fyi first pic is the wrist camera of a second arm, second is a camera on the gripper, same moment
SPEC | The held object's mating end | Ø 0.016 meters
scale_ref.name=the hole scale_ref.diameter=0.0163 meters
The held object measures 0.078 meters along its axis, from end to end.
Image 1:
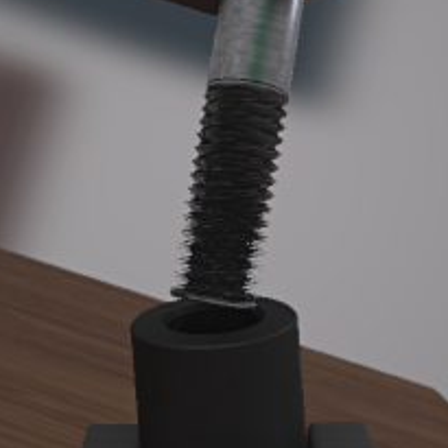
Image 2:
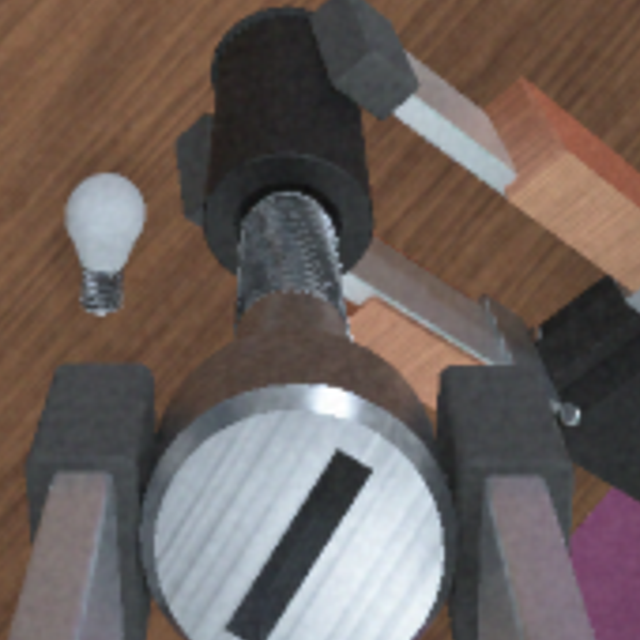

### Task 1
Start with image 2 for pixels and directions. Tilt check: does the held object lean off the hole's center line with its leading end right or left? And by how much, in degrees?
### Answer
Left, 1 degree
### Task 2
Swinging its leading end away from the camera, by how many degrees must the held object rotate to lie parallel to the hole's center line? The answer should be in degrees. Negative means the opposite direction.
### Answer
-19
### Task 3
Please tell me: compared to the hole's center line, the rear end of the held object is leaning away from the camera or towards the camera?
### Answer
Towards
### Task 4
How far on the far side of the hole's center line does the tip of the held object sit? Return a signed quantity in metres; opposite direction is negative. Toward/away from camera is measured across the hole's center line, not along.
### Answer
0.0000
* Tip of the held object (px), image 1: (212, 302)
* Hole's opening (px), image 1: (213, 316)
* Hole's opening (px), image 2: (287, 225)
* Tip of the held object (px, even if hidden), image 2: (288, 235)
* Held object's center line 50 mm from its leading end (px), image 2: (293, 392)
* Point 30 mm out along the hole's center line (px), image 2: (289, 365)
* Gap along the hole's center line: 0.0025 m
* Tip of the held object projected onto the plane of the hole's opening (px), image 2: (288, 225)
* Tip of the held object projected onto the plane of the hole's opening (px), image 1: (213, 316)
